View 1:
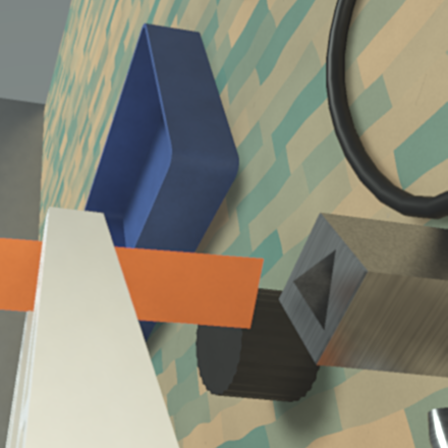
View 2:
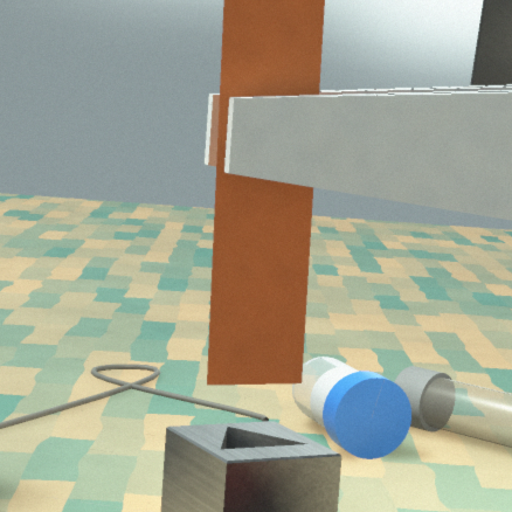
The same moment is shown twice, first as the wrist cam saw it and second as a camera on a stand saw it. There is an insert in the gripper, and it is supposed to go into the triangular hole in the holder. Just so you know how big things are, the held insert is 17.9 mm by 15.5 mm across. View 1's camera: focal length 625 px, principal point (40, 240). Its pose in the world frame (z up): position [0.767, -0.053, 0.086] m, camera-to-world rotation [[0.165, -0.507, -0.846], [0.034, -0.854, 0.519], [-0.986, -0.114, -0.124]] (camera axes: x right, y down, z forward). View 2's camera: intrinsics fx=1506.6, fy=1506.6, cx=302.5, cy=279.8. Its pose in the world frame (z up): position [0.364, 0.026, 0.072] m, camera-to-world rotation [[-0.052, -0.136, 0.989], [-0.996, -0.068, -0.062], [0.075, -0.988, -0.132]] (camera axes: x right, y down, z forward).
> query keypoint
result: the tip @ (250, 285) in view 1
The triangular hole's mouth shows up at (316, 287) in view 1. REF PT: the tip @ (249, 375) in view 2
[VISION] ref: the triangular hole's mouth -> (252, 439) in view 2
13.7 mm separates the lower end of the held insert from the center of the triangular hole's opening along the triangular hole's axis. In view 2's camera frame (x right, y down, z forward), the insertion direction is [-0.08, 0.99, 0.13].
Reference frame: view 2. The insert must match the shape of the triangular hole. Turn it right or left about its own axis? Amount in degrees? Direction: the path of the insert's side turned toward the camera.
15° right
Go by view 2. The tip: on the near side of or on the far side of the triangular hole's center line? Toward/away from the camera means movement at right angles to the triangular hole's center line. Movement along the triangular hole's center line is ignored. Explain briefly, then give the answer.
View 2: tip at (249, 375), triangular hole at (252, 439)
View 1: tip at (250, 285), triangular hole at (316, 287)
Let g be the gap along the axis, d the offset away from view 2's camera, and s the offset to the right in view 2
s ≈ -1.5 mm
In view 2 it looks 11.8 mm out along the axis: 0.97 g + 0.24 d = 11.8
In view 1 it looks 14.9 mm out along the axis: 0.86 g - 0.46 d - 0.24 s = 14.9
Solving: g = 13.7 mm, d = -6.1 mm
Answer: Near side
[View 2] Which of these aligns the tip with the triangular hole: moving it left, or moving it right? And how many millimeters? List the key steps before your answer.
Tip at (249, 375), triangular hole at (252, 439)
Gap along the axis ≈ 13.7 mm
Pushed straight in, it lands at (243, 446)
Its miss has a component of 8.0 px left
Scale that way ≈ 5.26 px/mm
Offset = 8.0 / 5.26 = 1.5 mm
Answer: 1.5 mm right
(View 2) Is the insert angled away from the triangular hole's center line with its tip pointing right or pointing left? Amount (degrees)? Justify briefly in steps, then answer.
Tip at (249, 375)
50 mm back along its center line: (262, 109)
If it were straight, that would be at (268, 107)
The difference has a component of 5.3 px left
At about 5.53 px/mm, that's 5.3 / 5.53 = 1.0 mm
Its back end leans asin(1.0 / 50) = 1° that way, so its tip points right
Answer: 1° right
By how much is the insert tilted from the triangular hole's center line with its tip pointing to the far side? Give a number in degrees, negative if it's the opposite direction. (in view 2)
6
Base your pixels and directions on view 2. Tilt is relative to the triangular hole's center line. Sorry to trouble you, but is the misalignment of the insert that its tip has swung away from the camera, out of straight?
Yes
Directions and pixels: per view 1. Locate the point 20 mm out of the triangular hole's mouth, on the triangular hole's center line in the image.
(237, 278)
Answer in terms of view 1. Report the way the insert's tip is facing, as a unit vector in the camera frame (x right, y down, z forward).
[1.00, 0.08, 0.02]
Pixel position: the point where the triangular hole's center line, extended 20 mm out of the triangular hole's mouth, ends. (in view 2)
(259, 337)
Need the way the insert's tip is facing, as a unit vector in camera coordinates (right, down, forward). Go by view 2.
[-0.06, 0.97, 0.24]
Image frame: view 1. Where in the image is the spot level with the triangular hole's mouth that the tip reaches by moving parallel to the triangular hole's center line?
(302, 291)
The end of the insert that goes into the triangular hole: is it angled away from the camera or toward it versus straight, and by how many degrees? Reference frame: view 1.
Toward the camera, 6°
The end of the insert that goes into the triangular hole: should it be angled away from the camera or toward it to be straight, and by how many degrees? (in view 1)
Away from the camera, 6°
